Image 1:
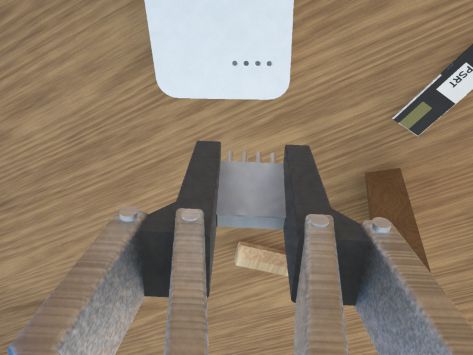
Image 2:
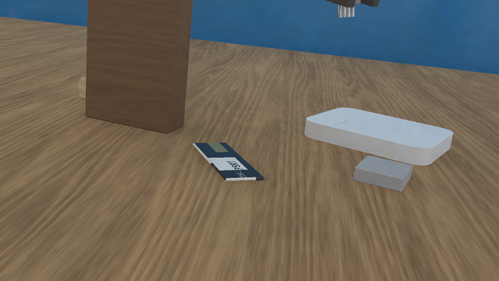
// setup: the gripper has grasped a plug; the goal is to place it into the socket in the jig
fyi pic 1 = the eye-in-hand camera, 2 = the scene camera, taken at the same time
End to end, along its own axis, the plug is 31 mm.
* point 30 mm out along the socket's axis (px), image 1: (247, 98)
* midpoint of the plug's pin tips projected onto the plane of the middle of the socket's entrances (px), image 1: (258, 75)
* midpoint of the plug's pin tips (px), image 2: (346, 17)
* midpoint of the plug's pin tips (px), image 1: (251, 153)
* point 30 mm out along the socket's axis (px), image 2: (350, 69)
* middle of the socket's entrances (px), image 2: (341, 121)
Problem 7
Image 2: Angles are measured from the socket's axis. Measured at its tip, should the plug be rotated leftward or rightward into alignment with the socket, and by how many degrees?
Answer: Leftward, 6.4°
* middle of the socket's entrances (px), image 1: (251, 63)
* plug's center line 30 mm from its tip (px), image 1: (250, 219)
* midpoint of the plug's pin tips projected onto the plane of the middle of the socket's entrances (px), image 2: (330, 120)
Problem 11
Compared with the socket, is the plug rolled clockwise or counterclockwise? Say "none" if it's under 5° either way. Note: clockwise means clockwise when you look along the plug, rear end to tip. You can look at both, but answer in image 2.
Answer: none
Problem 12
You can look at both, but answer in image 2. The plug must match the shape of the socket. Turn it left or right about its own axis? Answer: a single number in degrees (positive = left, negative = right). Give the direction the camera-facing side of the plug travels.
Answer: -3.5
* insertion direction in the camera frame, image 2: [-0.10, 0.96, 0.27]
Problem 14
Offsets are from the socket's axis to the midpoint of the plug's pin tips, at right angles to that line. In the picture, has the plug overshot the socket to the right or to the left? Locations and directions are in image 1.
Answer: It has overshot to the right.
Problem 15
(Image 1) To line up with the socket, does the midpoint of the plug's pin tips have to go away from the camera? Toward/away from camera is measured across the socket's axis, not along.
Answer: no
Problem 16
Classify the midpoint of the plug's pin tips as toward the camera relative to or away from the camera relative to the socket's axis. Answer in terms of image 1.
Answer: away
